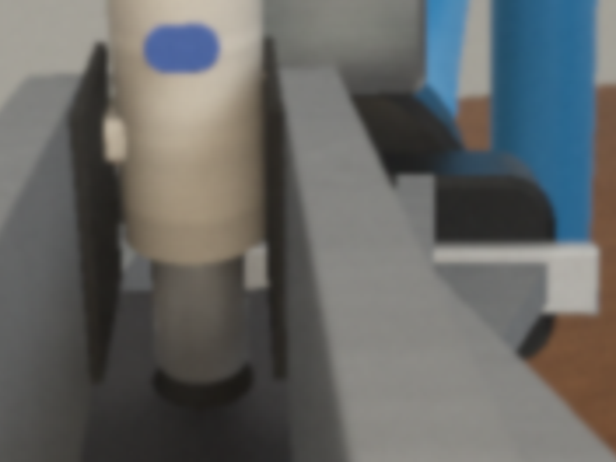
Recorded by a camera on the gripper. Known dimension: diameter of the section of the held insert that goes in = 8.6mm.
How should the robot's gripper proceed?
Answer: It's lined up and straight, so push it straight in.
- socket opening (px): (203,378)
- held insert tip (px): (202,358)
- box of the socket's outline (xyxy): [152, 350, 254, 408]
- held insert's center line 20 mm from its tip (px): (192,165)
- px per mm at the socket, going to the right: 10.5
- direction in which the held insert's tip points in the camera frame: [0.03, 0.93, 0.37]
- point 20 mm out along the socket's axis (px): (194,187)
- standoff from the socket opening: 2.1 mm
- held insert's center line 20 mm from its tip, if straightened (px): (193,164)
